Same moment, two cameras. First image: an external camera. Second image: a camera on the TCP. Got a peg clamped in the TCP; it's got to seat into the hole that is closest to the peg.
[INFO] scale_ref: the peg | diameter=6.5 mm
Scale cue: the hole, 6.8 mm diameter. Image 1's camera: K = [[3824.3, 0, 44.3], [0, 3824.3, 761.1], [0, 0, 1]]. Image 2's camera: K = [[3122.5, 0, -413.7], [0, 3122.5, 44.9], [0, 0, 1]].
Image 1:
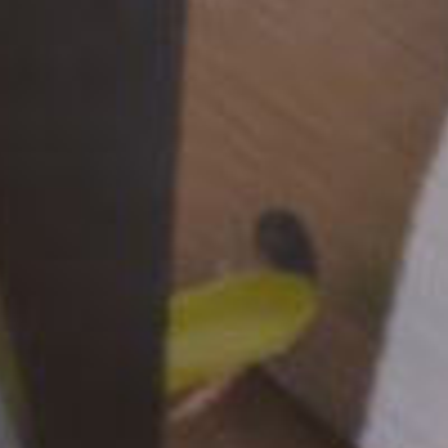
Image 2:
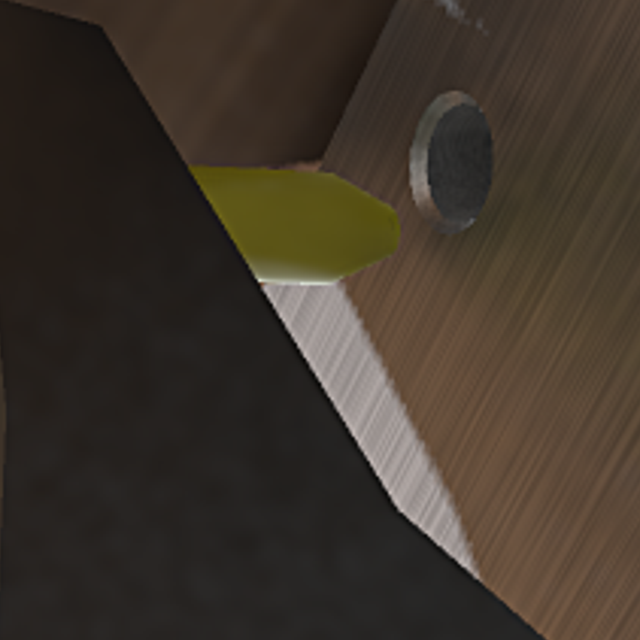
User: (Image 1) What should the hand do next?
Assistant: Tilt the peg's tail end 3.3° toward the top of the picture, pivoting on its tip. Shift the peg 3.3 mm toward the top of the picture and 4.1 mm further from the camera. Then guide it straight in.
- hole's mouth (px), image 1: (285, 256)
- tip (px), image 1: (305, 295)
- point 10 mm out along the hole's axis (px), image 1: (177, 286)
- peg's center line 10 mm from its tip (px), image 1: (200, 334)
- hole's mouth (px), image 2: (450, 162)
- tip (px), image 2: (386, 231)
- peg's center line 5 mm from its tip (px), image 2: (307, 227)
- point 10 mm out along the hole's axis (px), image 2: (296, 152)
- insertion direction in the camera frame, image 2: [0.95, 0.07, 0.32]
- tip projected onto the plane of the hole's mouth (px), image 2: (414, 233)
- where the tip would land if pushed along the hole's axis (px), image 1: (325, 289)
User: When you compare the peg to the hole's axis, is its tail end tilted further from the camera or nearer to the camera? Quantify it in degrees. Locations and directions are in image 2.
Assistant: 3.3° further
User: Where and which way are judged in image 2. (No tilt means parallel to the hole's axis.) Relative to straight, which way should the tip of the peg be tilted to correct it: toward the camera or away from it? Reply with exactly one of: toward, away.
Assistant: away
